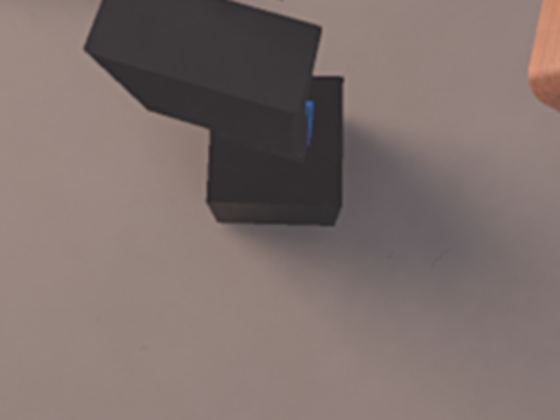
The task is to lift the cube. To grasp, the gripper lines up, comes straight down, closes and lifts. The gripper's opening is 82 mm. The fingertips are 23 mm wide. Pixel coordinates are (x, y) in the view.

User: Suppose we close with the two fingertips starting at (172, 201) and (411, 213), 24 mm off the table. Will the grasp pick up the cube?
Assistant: Yes
